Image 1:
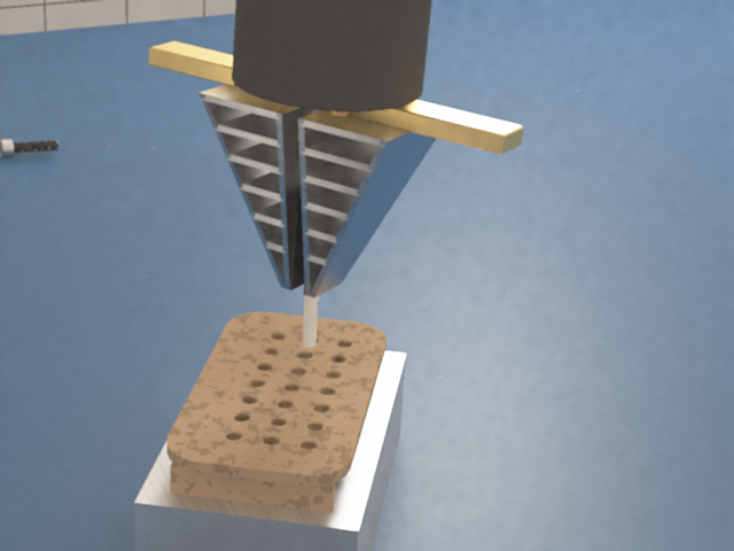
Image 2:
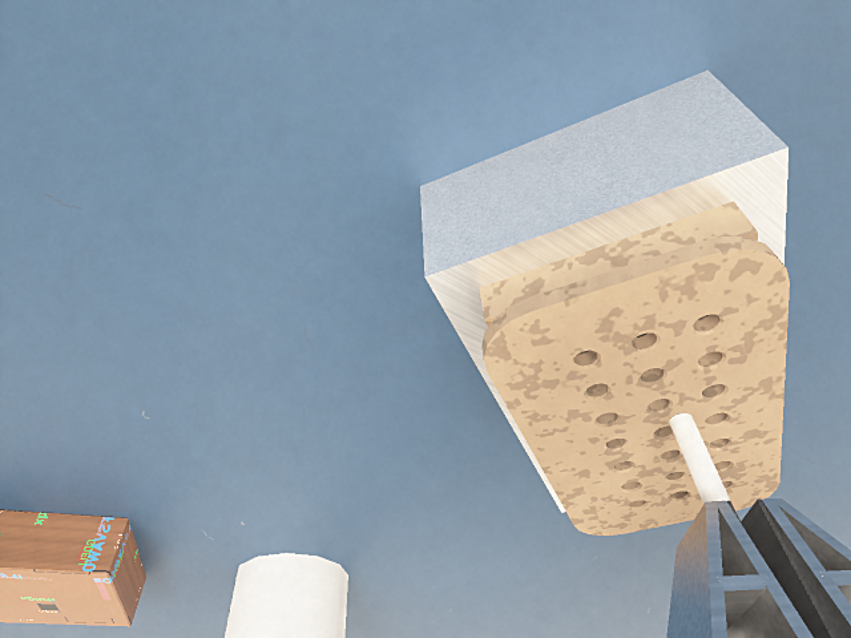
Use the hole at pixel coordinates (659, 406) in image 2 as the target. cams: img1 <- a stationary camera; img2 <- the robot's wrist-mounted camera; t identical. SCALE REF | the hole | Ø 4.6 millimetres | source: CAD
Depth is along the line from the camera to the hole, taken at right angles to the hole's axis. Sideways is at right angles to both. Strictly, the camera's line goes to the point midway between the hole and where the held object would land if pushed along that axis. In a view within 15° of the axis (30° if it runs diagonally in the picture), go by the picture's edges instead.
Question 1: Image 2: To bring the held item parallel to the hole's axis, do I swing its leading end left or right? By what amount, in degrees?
0°
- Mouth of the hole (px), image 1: (298, 370)
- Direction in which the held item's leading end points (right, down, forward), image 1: [-0.05, 0.90, 0.43]
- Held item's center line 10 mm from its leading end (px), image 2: (698, 461)
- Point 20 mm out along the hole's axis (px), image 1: (300, 314)

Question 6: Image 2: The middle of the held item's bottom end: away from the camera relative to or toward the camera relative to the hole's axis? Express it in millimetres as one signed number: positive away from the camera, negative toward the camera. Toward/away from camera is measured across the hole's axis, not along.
-4.7

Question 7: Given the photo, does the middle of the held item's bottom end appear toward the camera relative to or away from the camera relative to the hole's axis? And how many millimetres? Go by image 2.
4.7 mm toward
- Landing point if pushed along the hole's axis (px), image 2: (668, 391)

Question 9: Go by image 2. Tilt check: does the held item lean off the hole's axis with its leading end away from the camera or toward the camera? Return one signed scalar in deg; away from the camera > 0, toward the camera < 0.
-1
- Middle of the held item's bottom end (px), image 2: (679, 416)
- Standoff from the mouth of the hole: 6.4 mm
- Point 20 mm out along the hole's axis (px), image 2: (695, 492)
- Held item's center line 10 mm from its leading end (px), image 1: (310, 319)
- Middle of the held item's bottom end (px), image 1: (309, 346)
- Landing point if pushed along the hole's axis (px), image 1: (308, 364)
